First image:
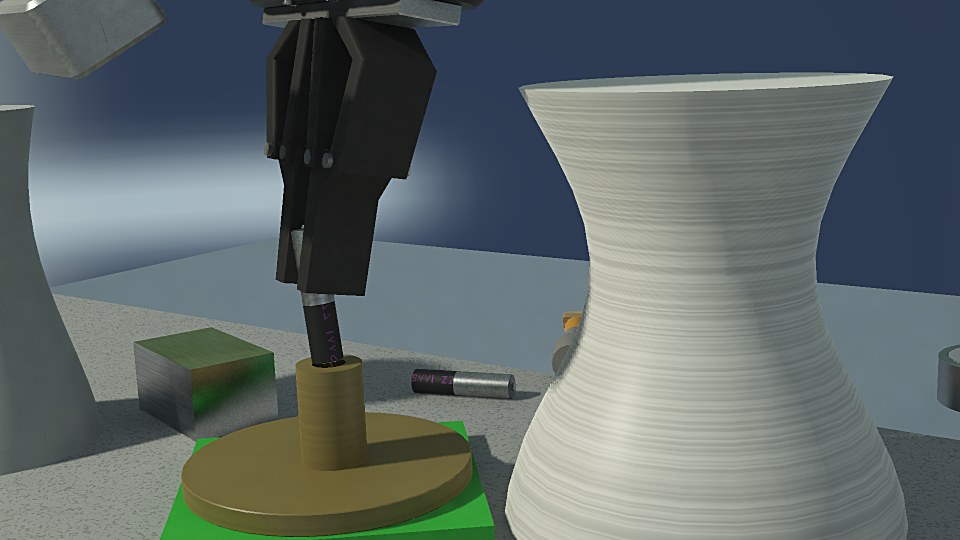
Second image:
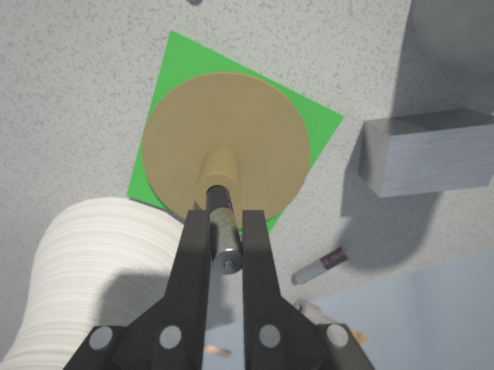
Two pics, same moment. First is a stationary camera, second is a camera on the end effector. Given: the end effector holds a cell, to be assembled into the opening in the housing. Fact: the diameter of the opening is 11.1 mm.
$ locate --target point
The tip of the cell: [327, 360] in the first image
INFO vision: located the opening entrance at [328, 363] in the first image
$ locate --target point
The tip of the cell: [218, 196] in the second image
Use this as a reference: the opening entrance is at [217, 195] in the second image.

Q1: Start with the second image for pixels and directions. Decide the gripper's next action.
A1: Tilt the cell's rear end 7° left and 4° to the far side, pivoting on its tip. Then push it straight in.

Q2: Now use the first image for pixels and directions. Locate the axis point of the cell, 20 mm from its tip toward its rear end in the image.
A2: [318, 300]

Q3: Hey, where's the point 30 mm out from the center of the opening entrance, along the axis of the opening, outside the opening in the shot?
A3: [323, 273]

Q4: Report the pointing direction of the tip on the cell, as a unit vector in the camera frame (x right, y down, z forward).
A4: [0.14, 0.98, 0.10]

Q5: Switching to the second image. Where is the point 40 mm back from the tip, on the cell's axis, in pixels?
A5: [227, 254]

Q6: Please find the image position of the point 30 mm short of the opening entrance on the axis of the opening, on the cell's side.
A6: [213, 238]

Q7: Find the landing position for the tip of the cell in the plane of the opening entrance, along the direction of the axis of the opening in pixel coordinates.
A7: [218, 195]

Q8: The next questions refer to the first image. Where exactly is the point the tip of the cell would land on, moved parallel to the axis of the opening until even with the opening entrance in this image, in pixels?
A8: [328, 363]
